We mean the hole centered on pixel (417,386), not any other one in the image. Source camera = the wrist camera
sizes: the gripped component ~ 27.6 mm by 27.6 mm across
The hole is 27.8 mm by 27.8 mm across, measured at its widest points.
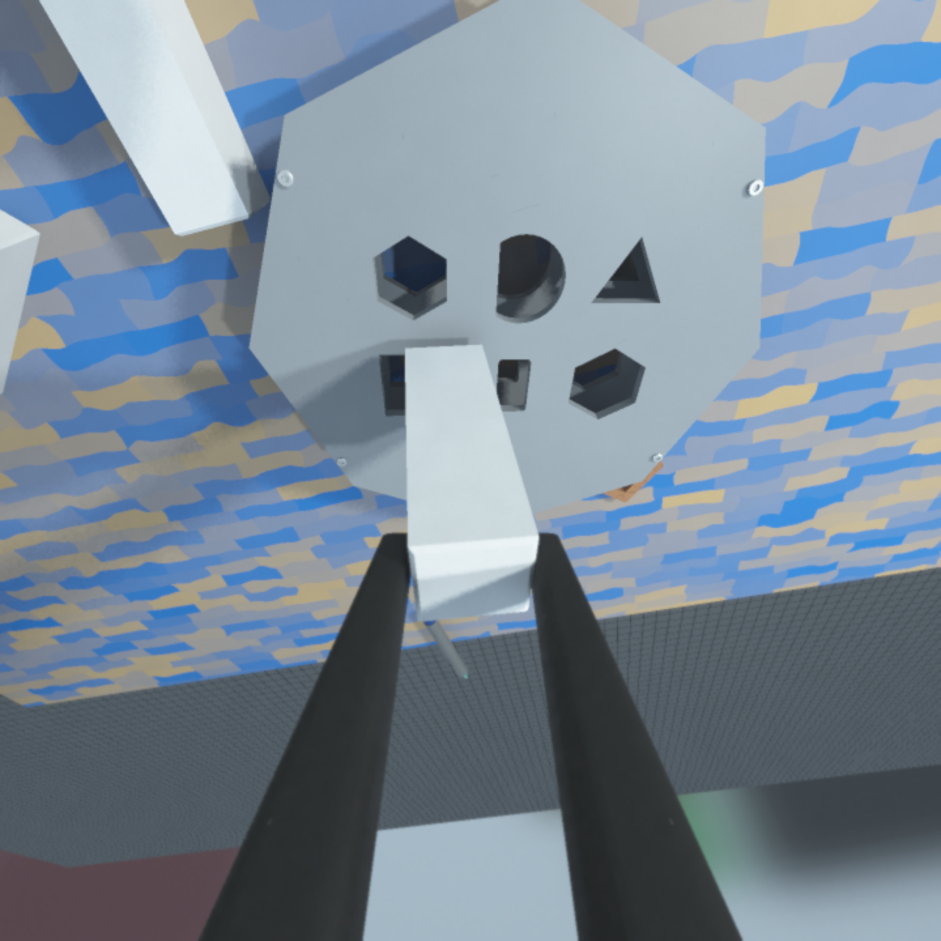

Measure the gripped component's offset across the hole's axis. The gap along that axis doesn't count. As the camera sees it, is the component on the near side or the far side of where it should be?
the near side
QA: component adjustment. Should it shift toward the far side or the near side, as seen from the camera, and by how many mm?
Far side, 9 mm
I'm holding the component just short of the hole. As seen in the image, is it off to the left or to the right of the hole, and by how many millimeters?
To the right, 11 mm
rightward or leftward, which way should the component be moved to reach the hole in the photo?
leftward
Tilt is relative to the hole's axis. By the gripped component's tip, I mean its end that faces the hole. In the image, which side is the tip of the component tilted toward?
Left
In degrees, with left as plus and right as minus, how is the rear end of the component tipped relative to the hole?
-3.6°
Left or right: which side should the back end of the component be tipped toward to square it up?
Left
